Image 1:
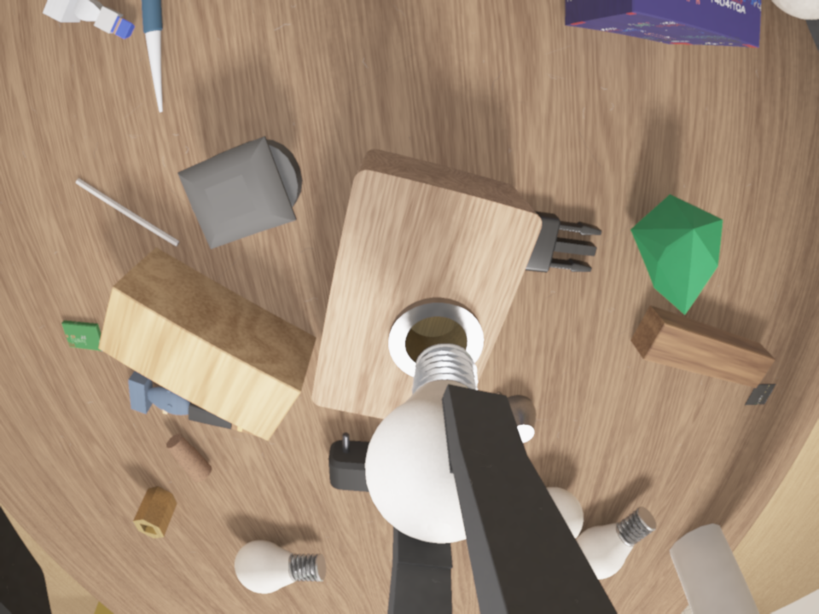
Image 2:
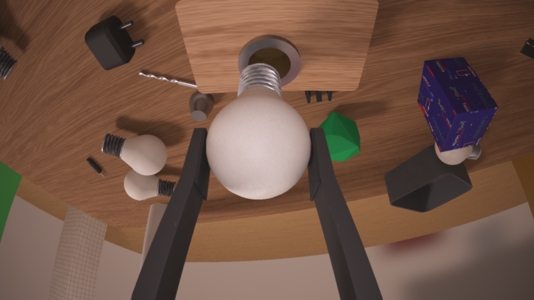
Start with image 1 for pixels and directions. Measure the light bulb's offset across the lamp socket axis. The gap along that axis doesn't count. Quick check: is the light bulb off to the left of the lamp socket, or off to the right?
It's off to the right.

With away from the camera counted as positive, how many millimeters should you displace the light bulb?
-7 mm

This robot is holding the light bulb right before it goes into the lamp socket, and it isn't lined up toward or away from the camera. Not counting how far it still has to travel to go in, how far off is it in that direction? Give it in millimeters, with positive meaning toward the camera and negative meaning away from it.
-7 mm

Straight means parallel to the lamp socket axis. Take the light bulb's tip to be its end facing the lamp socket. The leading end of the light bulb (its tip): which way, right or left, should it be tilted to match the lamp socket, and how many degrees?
Left, 5°

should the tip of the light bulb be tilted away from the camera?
no

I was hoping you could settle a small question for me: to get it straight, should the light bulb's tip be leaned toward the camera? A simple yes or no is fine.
Yes
